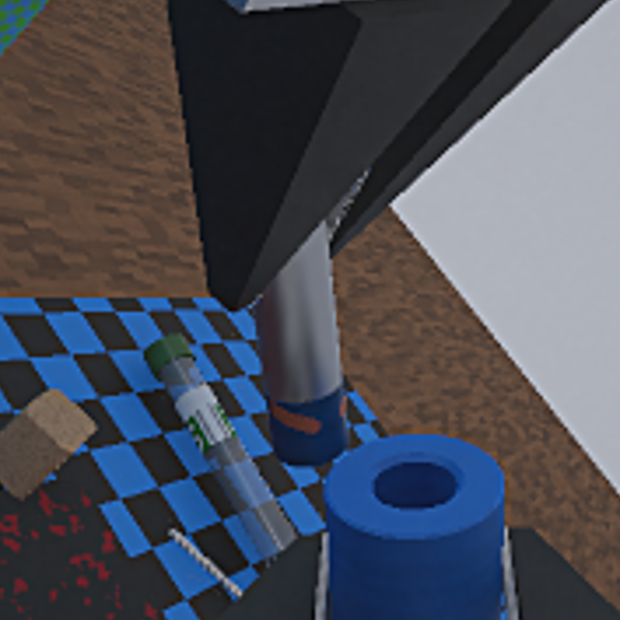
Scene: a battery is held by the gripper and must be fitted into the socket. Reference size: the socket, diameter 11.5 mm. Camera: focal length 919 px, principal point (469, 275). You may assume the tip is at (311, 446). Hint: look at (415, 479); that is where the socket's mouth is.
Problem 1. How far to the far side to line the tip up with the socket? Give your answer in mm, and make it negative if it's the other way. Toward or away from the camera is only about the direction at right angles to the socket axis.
-9
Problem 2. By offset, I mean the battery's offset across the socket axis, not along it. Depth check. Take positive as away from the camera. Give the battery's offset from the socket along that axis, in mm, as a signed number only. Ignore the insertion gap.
+9
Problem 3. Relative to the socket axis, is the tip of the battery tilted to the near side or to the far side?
Far side
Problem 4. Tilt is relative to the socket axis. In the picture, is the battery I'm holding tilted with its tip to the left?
No
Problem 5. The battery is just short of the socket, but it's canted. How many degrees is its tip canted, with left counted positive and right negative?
-3°
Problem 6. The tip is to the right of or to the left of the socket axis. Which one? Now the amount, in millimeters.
Left, 14 mm
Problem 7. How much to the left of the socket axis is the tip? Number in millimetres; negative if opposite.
14
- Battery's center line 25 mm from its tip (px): (291, 287)
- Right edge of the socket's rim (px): (457, 476)
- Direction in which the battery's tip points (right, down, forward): [0.03, 0.90, 0.44]
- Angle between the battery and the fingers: 32 deg
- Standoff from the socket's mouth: 1 mm
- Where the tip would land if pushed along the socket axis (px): (311, 449)
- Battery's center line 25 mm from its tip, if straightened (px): (301, 281)
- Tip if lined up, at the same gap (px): (415, 476)
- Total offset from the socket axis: 17 mm
